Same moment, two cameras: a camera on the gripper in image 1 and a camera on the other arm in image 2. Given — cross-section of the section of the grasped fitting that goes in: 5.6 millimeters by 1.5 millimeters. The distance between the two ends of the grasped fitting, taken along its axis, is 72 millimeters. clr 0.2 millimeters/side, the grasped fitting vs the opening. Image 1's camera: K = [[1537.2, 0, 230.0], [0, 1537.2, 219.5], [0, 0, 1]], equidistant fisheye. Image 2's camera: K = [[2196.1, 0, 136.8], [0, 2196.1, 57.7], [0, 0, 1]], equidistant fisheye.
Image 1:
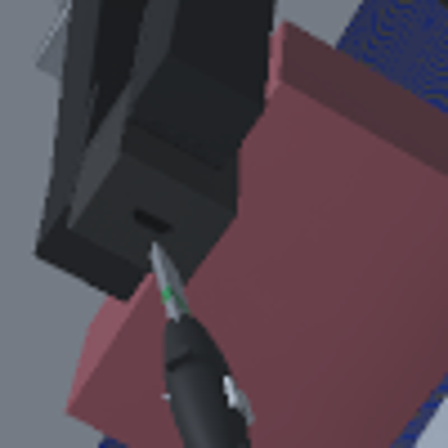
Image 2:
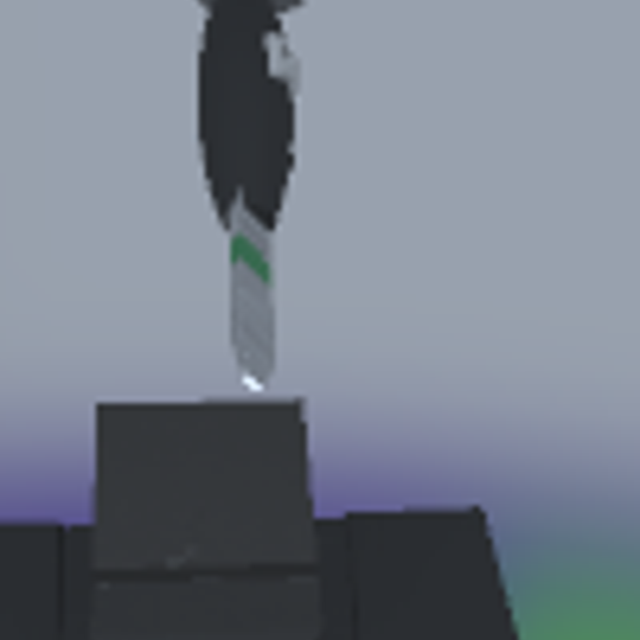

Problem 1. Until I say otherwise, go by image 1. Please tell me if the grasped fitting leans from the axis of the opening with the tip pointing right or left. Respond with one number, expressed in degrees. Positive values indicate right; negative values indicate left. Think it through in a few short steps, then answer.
Tip at [158, 248]
30 mm back along its center line: [208, 411]
If it were straight, that would be at [141, 390]
The difference has a component of 70.0 px right
At about 8.7 px/mm, that's 70.0 / 8.7 = 8.0 mm
Its tail end leans asin(8.0 / 30) = 15° that way, so its tip points left
=> -15
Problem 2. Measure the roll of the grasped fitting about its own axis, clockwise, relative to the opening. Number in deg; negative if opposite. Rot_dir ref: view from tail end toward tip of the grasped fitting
29
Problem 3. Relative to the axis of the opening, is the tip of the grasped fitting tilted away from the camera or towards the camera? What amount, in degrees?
Towards, 6°
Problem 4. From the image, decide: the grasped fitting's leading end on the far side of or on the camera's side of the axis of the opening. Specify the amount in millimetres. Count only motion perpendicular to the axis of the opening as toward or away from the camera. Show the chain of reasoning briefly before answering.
Image 1: tip at [158, 248], opening at [151, 222]
Image 2: tip at [251, 382], opening at [202, 491]
Let g be the gap along the axis, d the offset away from image 1's camera, and s the offset to the right in image 1
s ≈ 1.4 mm
In image 1 it looks 3.2 mm out along the axis: 0.53 g + 0.85 d - 0.01 s = 3.2
In image 2 it looks 4.1 mm across the axis (right is positive): -0.91 d + 0.41 s = 4.1
Solving: g = 12.3 mm, d = -3.9 mm
=> Camera's side, 3.9 mm
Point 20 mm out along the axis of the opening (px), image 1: [140, 304]
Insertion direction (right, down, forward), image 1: [0.03, -0.52, 0.85]
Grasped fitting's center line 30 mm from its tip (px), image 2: [245, 88]
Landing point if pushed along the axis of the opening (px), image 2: [258, 493]
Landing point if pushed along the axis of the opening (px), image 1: [164, 200]
